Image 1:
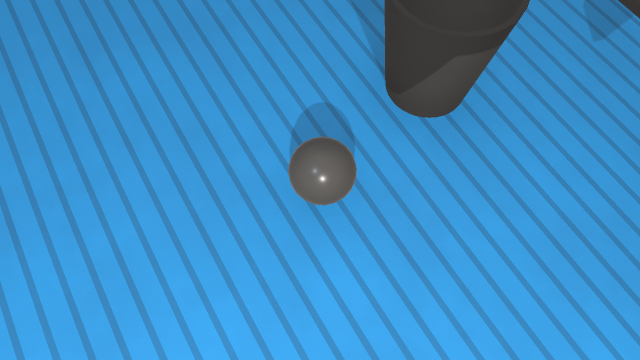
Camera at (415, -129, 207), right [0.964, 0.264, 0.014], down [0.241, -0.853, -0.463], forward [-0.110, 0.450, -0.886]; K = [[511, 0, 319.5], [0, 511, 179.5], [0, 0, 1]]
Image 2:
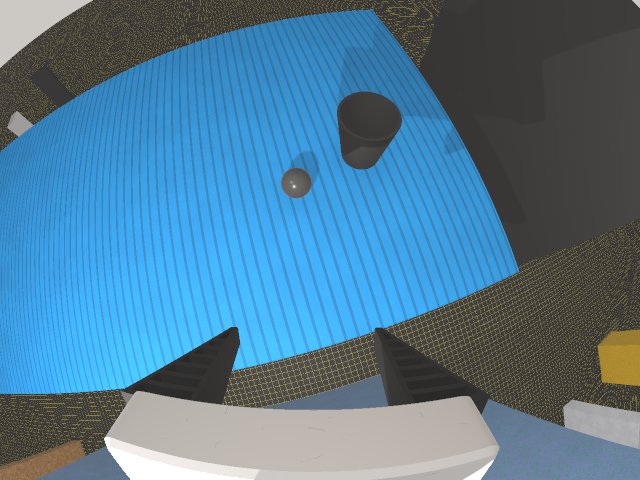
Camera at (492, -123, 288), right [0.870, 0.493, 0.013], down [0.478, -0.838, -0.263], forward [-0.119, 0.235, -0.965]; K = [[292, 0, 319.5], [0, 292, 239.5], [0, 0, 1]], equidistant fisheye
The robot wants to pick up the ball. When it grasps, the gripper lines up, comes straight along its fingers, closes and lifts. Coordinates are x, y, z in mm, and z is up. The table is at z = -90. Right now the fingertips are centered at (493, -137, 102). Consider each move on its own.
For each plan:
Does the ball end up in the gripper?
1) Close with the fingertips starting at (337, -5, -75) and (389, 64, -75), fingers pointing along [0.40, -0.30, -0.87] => No.
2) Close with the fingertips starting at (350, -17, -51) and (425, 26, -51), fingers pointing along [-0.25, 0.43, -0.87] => No.
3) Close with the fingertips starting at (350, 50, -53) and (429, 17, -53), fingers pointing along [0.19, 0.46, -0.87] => No.
